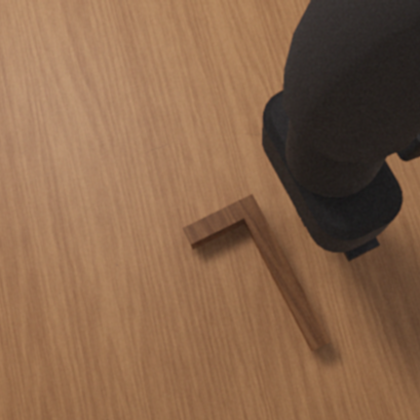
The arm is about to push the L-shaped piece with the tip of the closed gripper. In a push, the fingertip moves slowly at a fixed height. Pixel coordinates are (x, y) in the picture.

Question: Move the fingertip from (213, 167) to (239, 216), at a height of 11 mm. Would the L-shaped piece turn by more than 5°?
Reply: No.
